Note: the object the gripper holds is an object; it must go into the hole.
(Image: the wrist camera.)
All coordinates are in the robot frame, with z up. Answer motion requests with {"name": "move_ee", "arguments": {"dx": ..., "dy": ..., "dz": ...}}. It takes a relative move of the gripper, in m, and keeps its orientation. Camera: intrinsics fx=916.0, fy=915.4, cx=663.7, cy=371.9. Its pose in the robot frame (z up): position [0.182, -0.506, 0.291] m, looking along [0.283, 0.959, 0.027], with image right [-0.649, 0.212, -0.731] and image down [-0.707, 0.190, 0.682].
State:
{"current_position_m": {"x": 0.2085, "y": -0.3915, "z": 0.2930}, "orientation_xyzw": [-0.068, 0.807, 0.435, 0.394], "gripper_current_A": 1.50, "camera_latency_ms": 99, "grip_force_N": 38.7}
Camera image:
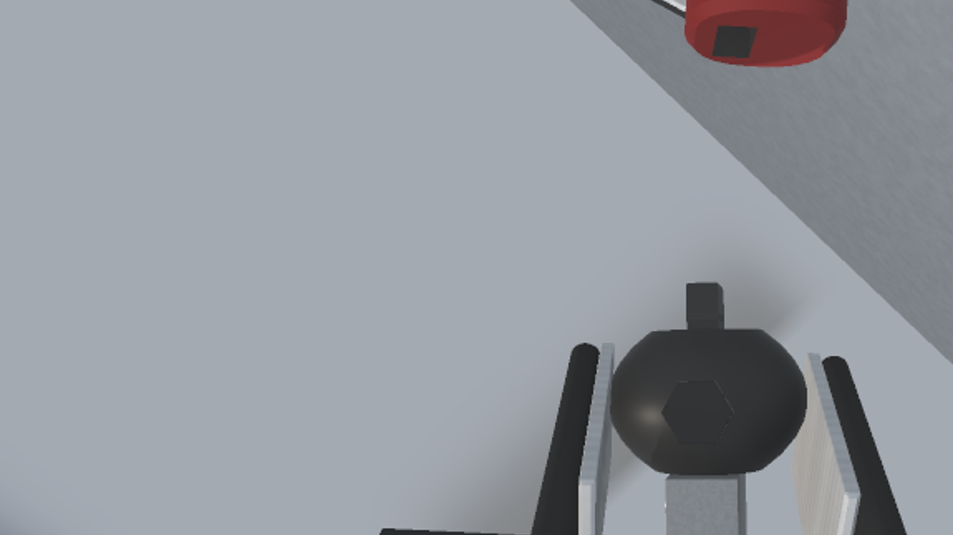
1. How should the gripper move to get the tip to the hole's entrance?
{"name": "move_ee", "arguments": {"dx": 0.0187, "dy": -0.0055, "dz": -0.0229}}

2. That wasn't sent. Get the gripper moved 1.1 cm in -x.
{"name": "move_ee", "arguments": {"dx": -0.0110, "dy": 0.0000, "dz": 0.0000}}
